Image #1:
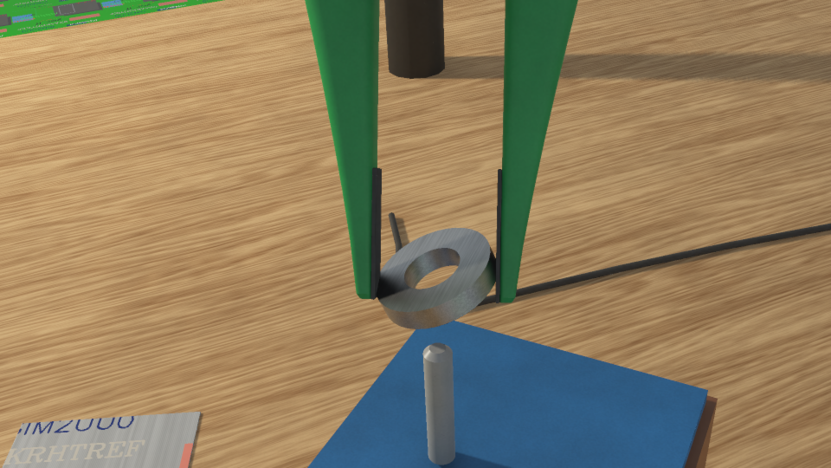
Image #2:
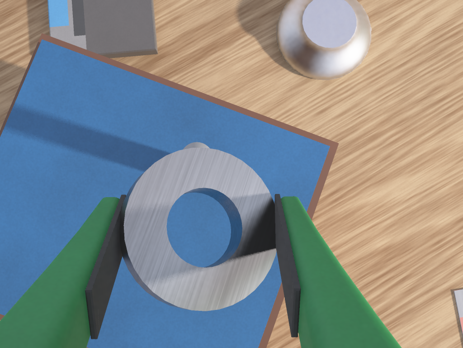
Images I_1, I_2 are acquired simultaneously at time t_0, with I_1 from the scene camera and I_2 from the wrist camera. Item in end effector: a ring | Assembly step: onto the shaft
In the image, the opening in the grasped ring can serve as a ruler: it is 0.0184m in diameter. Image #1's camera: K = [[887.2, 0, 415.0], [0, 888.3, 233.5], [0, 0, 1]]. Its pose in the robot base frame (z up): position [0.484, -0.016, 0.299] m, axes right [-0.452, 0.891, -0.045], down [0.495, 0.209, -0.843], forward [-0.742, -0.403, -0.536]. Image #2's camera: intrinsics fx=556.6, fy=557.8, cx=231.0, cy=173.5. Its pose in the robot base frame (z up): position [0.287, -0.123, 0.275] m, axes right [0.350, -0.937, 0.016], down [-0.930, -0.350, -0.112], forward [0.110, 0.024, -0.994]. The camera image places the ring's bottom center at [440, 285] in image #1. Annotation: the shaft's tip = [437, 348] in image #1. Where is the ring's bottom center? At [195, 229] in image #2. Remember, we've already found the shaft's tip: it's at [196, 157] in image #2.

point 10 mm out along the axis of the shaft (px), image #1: [436, 321]
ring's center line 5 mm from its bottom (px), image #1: [434, 273]
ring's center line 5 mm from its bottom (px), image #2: [202, 228]
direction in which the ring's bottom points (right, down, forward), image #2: [-0.36, 0.18, 0.92]
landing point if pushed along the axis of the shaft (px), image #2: [197, 230]
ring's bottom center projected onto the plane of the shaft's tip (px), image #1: [441, 308]
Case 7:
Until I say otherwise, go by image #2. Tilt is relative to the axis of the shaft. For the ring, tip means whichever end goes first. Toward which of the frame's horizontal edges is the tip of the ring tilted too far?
Toward the bottom edge
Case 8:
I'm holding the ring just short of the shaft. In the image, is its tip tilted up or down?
Down
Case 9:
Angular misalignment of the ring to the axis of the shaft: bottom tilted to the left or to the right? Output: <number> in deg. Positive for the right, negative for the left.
-20
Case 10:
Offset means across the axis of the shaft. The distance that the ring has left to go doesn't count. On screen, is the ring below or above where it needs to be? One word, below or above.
below
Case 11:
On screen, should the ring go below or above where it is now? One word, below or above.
above
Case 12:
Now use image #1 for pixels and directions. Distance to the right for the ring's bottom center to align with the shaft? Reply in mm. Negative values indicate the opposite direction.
-2
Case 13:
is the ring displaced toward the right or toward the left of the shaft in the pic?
toward the right
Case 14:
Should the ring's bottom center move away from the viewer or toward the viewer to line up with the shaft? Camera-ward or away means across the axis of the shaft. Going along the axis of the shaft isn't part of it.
toward
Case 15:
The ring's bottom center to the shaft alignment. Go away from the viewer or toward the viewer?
toward
